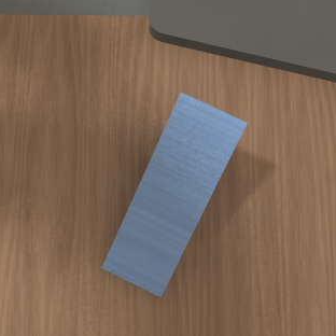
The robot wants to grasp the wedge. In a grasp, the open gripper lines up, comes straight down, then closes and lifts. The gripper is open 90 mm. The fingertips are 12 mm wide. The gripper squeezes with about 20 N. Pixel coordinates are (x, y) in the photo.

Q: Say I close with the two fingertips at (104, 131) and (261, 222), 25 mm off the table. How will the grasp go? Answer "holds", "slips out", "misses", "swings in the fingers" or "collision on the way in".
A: holds
